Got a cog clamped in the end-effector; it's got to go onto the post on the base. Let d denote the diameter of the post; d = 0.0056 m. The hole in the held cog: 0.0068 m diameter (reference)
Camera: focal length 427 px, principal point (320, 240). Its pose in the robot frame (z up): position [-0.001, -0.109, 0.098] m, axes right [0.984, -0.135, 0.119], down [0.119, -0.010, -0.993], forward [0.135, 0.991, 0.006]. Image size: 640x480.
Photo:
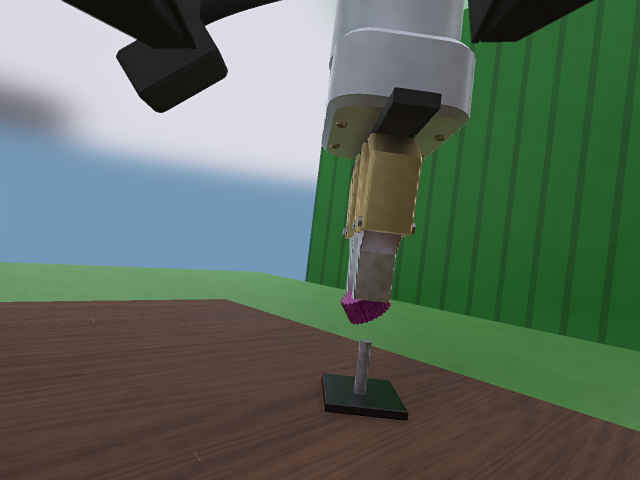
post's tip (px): (365, 340)
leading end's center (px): (369, 312)
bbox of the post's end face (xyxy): [359, 339, 371, 342]
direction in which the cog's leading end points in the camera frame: [0.43, 0.88, 0.17]
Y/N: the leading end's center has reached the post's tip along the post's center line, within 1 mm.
no
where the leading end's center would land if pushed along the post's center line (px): (367, 336)
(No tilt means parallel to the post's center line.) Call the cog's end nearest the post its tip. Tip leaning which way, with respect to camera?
Away from the camera.
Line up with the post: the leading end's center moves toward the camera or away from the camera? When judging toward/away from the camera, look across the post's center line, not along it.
toward
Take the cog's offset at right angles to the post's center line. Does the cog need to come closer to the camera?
Yes.
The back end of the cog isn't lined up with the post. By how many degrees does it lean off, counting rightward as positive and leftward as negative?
-30°
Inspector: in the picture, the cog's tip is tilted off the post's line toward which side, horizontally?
Right
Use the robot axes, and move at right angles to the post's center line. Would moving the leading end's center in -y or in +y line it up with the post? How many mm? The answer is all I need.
-y, 10.5 mm
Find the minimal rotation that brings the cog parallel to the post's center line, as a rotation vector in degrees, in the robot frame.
[-6, 34, 0]
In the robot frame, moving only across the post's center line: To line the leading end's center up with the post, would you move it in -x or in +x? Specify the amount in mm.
-x, 3.3 mm
